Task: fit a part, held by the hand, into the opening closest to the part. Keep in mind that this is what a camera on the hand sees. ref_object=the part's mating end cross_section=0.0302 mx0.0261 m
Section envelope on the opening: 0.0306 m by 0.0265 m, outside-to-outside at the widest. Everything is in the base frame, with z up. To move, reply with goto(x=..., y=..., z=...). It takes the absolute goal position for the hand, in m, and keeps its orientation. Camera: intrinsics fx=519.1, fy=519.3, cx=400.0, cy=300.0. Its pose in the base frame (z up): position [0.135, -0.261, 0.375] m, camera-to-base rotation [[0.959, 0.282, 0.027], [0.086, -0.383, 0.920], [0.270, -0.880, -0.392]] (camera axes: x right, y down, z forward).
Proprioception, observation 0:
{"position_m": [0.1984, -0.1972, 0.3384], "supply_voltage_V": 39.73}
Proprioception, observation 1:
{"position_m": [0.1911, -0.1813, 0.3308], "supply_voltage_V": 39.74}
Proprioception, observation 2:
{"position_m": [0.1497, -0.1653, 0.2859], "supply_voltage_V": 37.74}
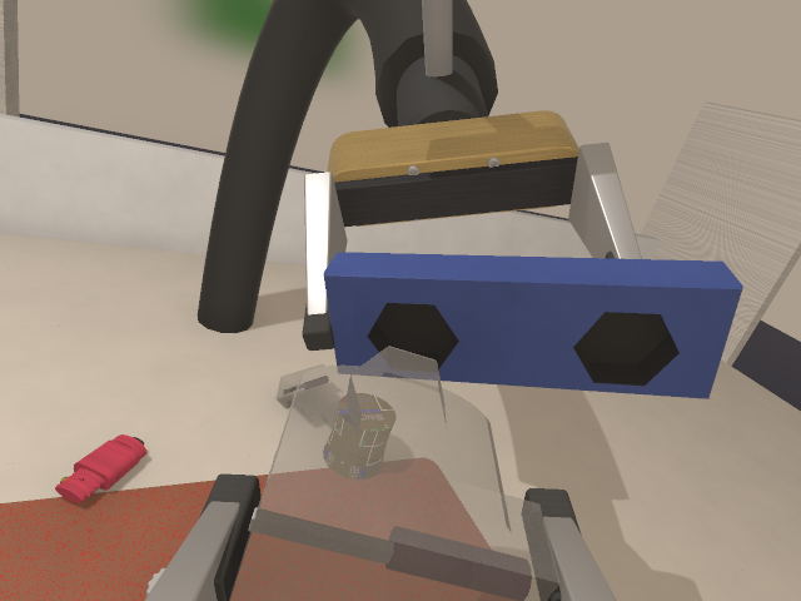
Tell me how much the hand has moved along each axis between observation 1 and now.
[-0.0414, 0.0160, -0.0449]

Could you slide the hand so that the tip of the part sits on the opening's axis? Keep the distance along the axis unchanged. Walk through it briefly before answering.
Now at [0.1497, -0.1653, 0.2859]
Move by [0.0001, -0.0009, 0.0060]
x: 0.1497 + 0.0001 = 0.1498
y: -0.1653 - 0.0009 = -0.1662
z: 0.2859 + 0.0060 = 0.2919
=> goto(x=0.1498, y=-0.1662, z=0.2919)

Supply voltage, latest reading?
37.74 V
